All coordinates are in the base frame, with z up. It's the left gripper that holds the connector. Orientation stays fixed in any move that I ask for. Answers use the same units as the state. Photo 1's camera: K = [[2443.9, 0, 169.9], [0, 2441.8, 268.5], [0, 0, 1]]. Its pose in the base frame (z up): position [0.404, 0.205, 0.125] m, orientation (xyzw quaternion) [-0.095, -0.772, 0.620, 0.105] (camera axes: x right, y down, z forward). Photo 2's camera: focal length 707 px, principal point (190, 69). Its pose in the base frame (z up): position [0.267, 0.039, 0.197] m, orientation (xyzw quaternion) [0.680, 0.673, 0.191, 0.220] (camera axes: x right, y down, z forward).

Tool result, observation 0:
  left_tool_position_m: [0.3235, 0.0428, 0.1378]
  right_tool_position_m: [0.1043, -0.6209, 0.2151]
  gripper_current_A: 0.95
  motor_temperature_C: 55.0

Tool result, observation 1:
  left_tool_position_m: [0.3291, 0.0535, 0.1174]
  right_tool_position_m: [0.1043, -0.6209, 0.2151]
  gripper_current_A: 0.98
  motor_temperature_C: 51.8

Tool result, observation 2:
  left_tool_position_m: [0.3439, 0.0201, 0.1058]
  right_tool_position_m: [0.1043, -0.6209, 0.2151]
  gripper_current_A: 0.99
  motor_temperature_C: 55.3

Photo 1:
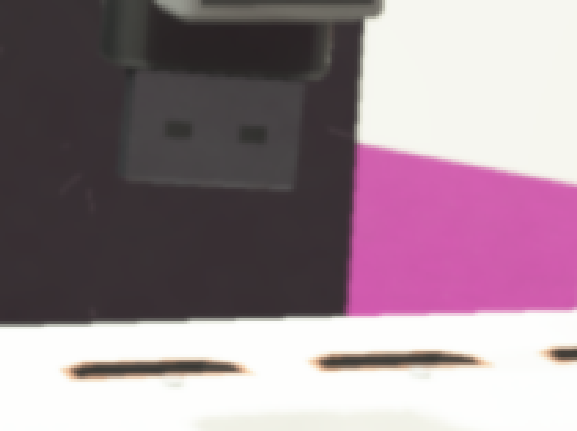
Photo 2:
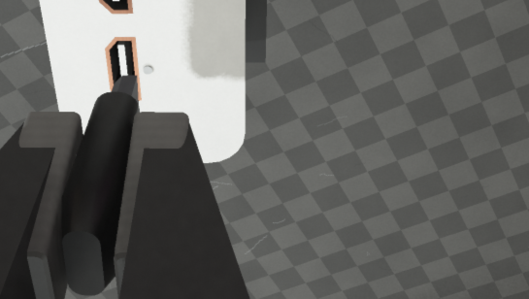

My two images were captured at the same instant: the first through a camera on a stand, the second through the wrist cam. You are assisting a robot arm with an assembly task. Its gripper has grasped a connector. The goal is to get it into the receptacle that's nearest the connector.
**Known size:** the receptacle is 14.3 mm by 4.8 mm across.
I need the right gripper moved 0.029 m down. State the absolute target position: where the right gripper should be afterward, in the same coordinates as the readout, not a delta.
[0.1043, -0.6209, 0.1861]
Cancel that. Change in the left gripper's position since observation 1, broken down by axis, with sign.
[0.0148, -0.0334, -0.0116]
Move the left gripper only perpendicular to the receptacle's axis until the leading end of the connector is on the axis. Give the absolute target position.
[0.3464, 0.0172, 0.1058]
